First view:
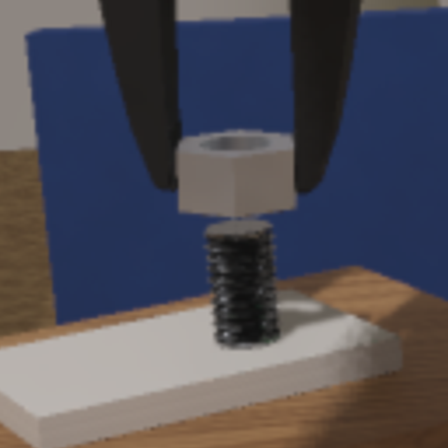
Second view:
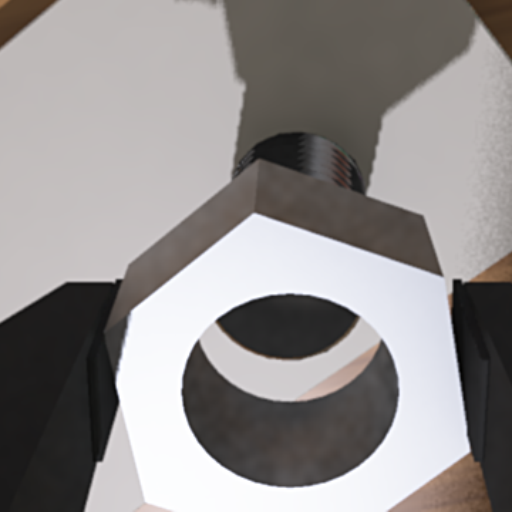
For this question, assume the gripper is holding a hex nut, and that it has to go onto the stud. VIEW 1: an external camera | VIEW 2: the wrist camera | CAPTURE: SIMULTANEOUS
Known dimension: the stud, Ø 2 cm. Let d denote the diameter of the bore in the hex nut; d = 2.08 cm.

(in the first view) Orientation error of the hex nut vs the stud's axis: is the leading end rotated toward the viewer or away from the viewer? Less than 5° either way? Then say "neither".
neither

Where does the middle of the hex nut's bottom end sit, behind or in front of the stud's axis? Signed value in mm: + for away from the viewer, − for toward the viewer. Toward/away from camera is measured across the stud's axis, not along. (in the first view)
-0.6

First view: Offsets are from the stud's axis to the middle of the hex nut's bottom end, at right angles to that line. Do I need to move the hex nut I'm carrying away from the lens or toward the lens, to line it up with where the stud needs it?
I need to move it away from the lens.

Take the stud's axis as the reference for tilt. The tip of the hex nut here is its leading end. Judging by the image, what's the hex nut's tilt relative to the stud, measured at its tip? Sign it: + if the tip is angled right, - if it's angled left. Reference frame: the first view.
-3°

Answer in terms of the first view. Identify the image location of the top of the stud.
x=238, y=226

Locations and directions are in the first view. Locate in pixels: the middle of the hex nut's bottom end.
x=239, y=202

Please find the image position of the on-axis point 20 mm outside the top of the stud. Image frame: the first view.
x=232, y=157

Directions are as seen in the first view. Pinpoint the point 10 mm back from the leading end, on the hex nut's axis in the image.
x=237, y=167

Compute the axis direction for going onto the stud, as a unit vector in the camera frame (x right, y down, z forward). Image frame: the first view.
[0.07, 0.97, 0.24]

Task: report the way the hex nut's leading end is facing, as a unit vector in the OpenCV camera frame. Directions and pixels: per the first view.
[0.02, 0.97, 0.26]

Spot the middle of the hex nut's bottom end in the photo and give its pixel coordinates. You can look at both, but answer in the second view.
x=290, y=316

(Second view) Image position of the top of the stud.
x=285, y=287

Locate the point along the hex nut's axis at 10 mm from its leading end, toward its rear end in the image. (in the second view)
x=290, y=359

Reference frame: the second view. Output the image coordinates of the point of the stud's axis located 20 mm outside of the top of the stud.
x=274, y=368

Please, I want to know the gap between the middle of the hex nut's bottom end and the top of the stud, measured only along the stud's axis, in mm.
7.0

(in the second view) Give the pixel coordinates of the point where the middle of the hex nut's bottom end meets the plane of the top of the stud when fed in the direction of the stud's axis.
x=293, y=291

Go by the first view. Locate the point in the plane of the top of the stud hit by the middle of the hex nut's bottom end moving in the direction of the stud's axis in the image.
x=241, y=227
